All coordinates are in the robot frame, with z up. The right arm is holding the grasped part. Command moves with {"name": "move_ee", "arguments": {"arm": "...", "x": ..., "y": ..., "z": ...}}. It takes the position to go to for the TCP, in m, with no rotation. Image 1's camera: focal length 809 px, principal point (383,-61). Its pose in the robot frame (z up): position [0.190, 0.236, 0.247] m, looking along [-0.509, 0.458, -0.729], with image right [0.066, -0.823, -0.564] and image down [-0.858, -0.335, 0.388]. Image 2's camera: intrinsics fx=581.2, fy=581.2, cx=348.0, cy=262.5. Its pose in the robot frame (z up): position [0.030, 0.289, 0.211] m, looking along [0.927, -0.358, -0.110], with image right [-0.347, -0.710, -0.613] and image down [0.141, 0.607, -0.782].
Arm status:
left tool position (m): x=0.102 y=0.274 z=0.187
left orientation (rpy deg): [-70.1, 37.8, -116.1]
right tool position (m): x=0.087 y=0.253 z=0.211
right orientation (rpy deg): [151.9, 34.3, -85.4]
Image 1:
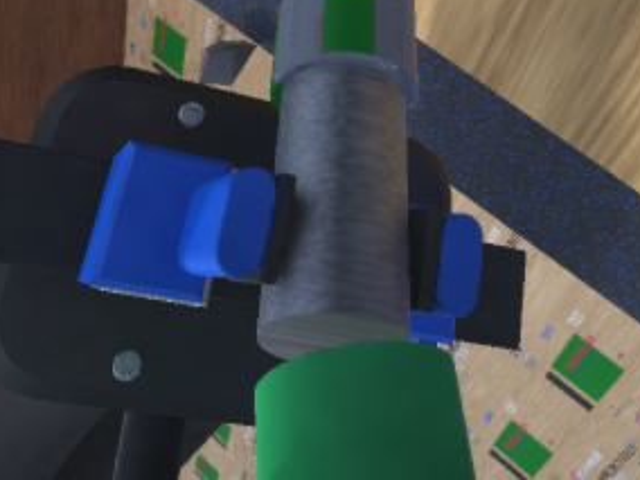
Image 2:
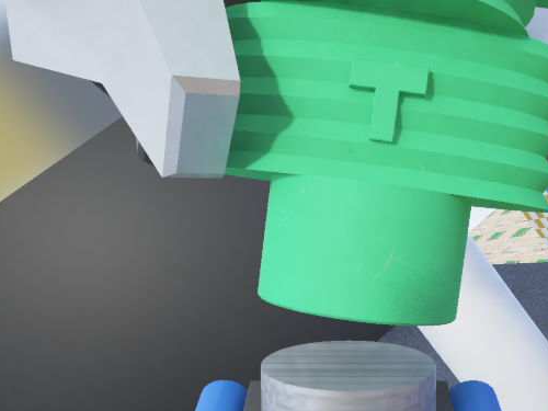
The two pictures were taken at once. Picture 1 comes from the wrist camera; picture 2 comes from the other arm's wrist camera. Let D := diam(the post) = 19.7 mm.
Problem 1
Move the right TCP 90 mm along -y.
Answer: {"name": "move_ee", "arguments": {"arm": "right", "x": 0.087, "y": 0.163, "z": 0.211}}
